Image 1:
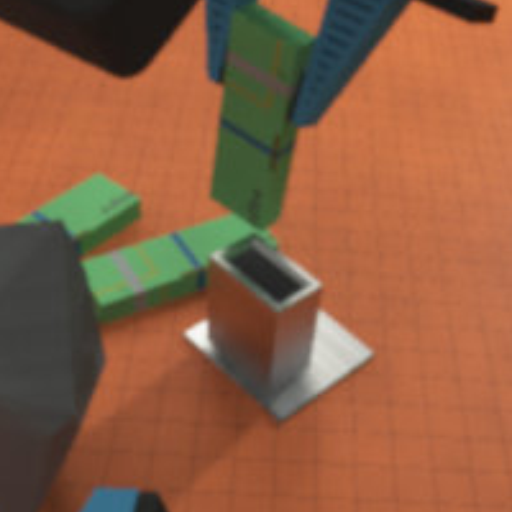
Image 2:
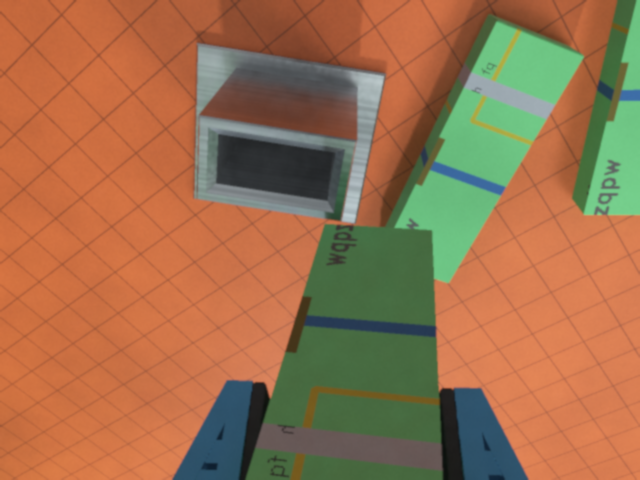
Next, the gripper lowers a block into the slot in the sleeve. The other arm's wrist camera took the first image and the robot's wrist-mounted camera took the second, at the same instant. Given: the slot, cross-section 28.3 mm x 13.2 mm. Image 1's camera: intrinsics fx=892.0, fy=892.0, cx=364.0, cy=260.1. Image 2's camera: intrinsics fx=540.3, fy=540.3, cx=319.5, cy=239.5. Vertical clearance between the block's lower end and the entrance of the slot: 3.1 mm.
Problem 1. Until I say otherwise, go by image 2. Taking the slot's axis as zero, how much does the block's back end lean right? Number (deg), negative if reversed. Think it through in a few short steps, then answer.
Tip at (376, 245)
50 mm back along its center line: (357, 393)
If it were straight, that would be at (384, 397)
The difference has a component of 27.0 px left
At about 5.78 px/mm, that's 27.0 / 5.78 = 4.7 mm
Its back end leans asin(4.7 / 50) = 5° that way, so its tip points right
Final answer: -5

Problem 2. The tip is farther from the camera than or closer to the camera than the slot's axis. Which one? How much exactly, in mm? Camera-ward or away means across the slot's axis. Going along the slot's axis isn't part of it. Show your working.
Image 2: tip at (376, 245), slot at (273, 171)
Image 1: tip at (244, 208), slot at (265, 270)
Let g be the gap along the axis, d the offset away from image 2's camera, and s the offset to the right in image 2
s ≈ 27.5 mm
In image 2 it looks 9.0 mm out along the axis: 0.43 g + 0.88 d - 0.22 s = 9.0
In image 1 it looks 22.8 mm out along the axis: 0.73 g + 0.52 d + 0.45 s = 22.8
Solving: g = 3.2 mm, d = 15.5 mm
Final answer: 15.5 mm farther

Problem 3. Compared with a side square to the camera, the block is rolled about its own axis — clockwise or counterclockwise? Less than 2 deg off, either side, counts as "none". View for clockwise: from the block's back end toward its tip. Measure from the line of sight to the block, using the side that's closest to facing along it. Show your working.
Across its tip, its midline runs from (325, 242) to (430, 249)
Square to the camera, that would run from (325, 239) to (429, 252)
So it's rolled about 4° counterclockwise
Final answer: Counterclockwise

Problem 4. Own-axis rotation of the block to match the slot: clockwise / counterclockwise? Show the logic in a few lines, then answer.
Across its tip, its midline runs from (325, 242) to (430, 249)
Matched to the slot, that would run from (325, 235) to (428, 256)
So it's rolled about 9° counterclockwise
Final answer: Clockwise

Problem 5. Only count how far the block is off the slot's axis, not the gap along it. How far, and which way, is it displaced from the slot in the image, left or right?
27.5 mm right

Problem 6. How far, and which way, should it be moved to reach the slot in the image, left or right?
27.5 mm left

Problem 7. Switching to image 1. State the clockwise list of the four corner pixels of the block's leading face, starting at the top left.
(209, 197), (228, 184), (280, 219), (261, 233)

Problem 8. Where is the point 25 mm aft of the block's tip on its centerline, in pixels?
(252, 159)

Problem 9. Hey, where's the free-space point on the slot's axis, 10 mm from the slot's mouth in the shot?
(267, 249)

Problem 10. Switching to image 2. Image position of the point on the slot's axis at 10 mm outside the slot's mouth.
(267, 189)

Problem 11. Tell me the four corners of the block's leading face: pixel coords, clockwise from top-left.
(324, 222), (432, 229), (428, 268), (325, 260)

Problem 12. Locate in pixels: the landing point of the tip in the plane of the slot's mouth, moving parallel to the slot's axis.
(376, 239)

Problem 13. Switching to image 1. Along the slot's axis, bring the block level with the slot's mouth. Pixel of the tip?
(244, 214)

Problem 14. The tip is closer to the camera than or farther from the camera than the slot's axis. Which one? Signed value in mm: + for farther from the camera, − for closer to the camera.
+30.1

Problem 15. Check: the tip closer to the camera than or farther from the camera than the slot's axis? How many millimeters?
30.1 mm farther
